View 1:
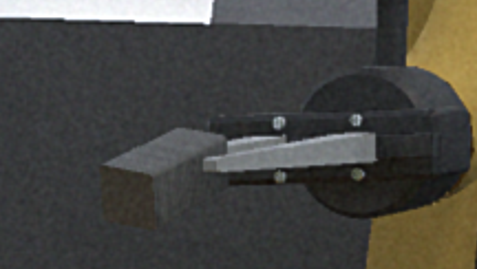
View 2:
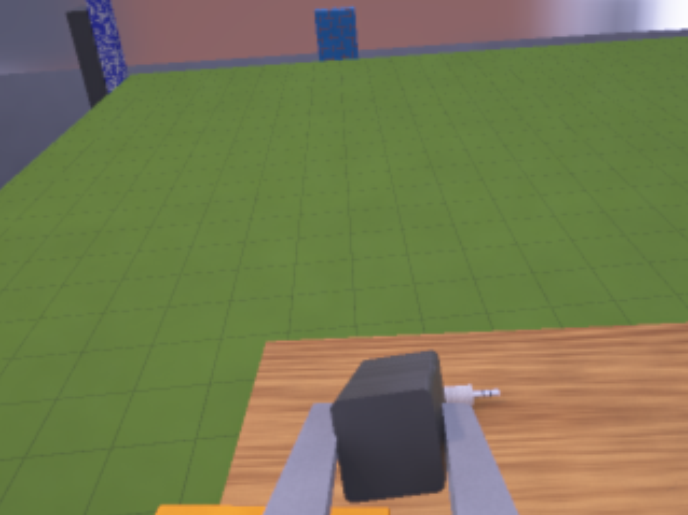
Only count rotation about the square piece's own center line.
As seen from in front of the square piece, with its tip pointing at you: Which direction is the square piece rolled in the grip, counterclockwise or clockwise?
Clockwise

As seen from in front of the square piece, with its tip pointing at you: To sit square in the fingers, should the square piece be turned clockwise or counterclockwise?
Counterclockwise

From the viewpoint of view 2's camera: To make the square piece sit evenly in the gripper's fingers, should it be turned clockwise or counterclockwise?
Clockwise

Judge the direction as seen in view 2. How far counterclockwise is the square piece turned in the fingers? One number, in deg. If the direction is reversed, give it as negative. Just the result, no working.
10
